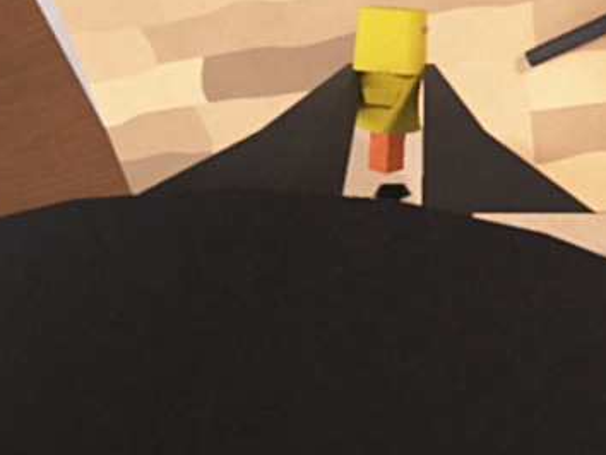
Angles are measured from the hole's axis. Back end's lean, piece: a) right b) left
a
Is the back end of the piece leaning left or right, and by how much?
Right, 3°
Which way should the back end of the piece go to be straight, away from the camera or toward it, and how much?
Toward the camera, 9 degrees.
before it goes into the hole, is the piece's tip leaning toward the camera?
yes
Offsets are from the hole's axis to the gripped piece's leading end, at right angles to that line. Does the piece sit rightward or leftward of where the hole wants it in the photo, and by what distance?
Leftward, 2 mm
